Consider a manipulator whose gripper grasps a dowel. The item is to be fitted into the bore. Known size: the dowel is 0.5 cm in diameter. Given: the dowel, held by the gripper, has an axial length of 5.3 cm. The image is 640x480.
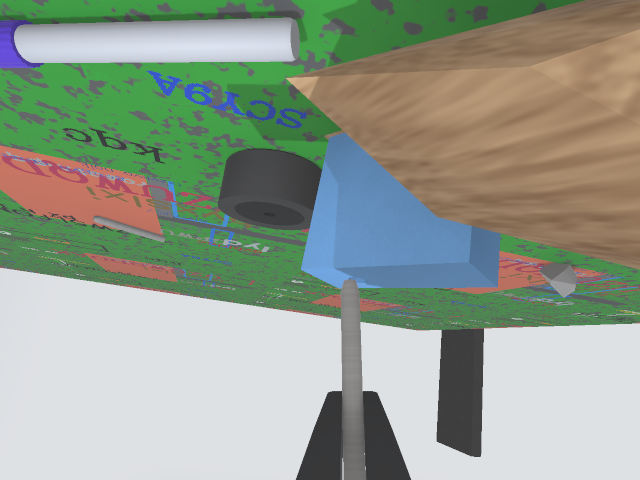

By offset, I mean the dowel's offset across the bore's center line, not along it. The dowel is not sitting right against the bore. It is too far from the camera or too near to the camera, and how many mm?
Too near to the camera, by 17.2 mm.

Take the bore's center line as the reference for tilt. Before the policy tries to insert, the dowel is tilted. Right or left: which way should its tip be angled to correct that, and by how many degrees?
Right, 11 degrees

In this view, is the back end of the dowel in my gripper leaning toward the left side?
No

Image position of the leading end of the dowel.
(349, 281)

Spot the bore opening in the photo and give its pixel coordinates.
(357, 280)

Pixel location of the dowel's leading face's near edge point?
(350, 279)

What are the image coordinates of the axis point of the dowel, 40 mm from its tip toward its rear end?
(353, 445)

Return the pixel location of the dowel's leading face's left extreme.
(343, 281)

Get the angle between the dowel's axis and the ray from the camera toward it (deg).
74 degrees

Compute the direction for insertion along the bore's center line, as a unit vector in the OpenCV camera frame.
[0.19, -0.92, 0.33]

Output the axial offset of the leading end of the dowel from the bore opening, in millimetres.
5.2 mm

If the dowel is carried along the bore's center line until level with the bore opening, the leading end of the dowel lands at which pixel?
(352, 262)
